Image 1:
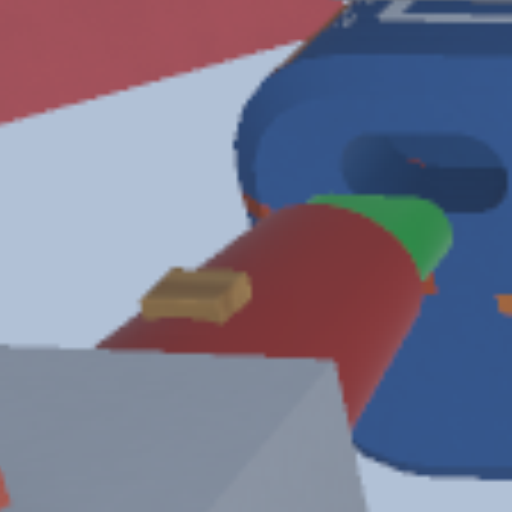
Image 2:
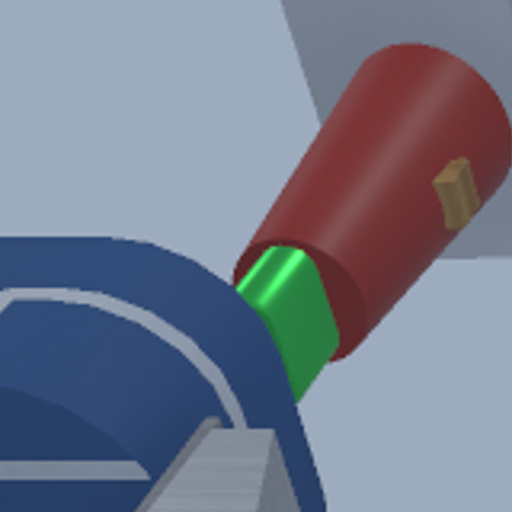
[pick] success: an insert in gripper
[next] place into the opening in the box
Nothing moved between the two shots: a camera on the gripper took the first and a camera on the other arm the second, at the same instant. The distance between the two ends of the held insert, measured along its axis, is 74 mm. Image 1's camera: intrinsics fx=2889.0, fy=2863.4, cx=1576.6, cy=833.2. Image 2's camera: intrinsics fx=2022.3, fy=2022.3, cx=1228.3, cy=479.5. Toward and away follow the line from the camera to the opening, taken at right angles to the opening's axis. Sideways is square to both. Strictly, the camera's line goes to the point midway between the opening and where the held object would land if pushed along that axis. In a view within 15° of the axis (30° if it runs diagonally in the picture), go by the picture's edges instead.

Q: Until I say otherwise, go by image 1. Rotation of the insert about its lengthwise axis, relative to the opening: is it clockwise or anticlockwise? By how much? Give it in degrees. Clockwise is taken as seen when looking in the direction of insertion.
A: Clockwise, 2.3 degrees
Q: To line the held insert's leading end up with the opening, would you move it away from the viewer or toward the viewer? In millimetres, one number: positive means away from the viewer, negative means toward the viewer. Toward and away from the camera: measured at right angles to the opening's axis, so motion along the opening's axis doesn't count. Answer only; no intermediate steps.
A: -0.1
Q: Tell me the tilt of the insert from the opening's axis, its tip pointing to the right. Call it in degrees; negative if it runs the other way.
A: 0.0
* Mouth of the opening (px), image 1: (424, 173)
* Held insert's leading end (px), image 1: (379, 224)
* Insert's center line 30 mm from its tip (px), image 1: (141, 493)
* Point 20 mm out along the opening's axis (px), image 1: (286, 329)
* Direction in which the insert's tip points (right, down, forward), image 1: [0.01, -0.57, 0.82]
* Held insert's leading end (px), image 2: (257, 358)
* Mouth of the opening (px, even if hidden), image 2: (210, 421)
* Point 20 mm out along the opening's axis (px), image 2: (338, 251)
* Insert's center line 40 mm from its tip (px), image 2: (466, 81)
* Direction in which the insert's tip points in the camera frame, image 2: [0.00, 0.57, -0.82]
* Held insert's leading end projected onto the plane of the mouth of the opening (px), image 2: (209, 422)
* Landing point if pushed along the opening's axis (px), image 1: (423, 175)
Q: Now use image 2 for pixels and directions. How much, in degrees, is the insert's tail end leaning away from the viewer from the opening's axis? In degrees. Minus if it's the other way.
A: 0.0
